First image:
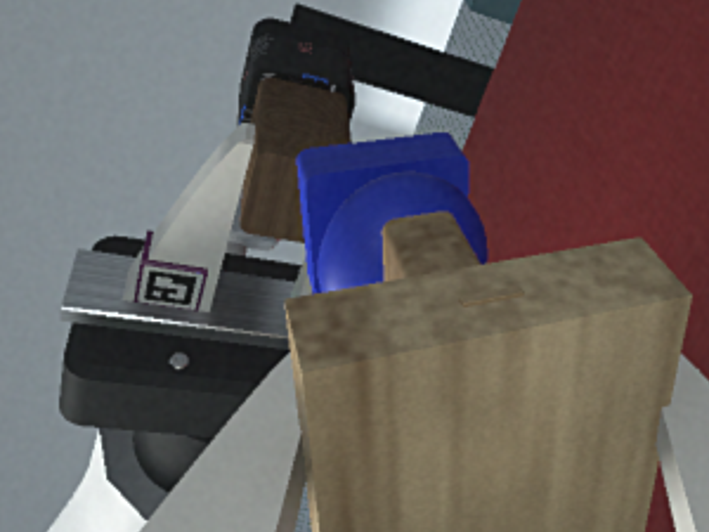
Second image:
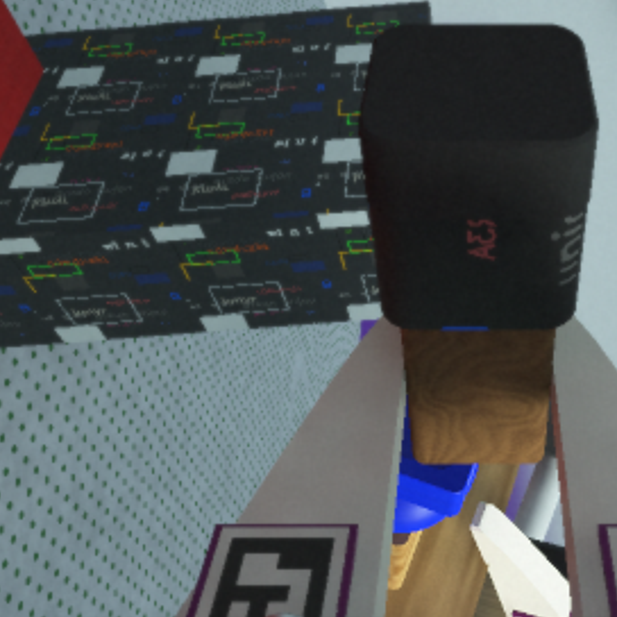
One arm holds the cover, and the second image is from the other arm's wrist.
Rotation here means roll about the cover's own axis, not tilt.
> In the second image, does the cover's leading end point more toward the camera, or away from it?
Toward
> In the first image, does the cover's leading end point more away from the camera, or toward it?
Away
